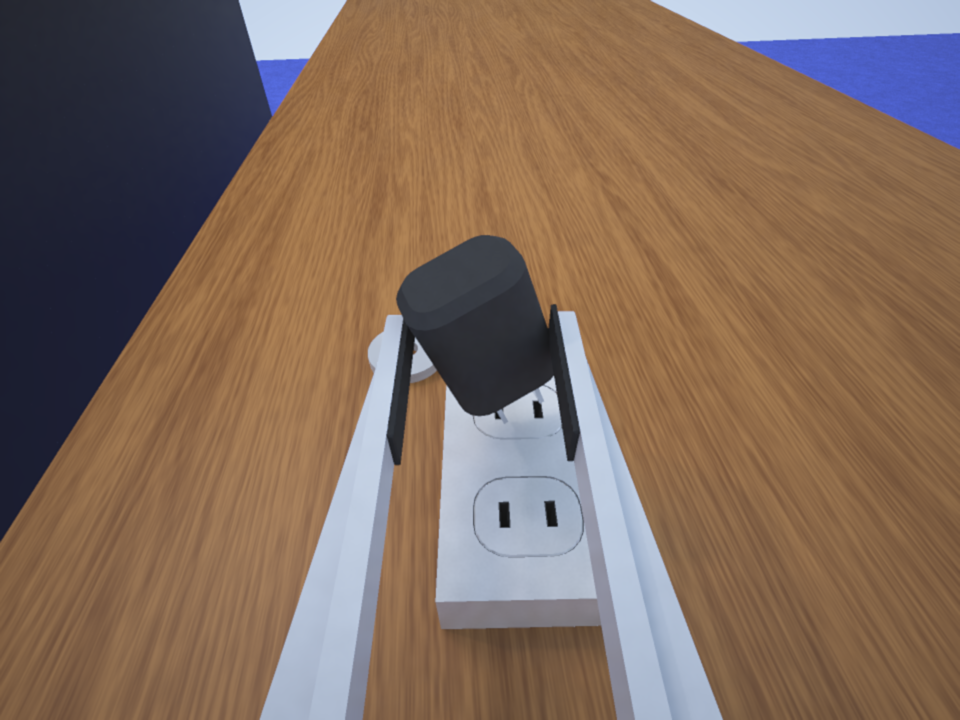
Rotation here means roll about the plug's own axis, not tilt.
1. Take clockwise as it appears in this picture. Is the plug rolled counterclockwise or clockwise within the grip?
Counterclockwise
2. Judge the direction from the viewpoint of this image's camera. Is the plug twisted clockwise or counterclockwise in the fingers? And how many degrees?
22° counterclockwise
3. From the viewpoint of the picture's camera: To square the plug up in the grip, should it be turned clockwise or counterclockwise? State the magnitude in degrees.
22° clockwise
